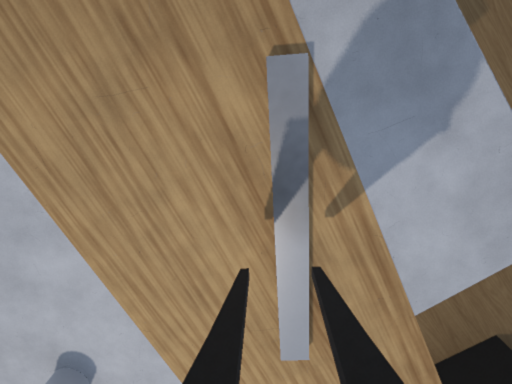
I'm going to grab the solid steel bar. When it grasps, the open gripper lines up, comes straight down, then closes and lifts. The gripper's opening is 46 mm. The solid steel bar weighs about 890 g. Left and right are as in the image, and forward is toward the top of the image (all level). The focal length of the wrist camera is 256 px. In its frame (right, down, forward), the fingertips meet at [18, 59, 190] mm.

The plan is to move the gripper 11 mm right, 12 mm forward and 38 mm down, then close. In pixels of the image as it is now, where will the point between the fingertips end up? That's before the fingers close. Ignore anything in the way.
[291, 233]

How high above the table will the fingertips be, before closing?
7 mm

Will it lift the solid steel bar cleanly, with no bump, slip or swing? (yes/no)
yes
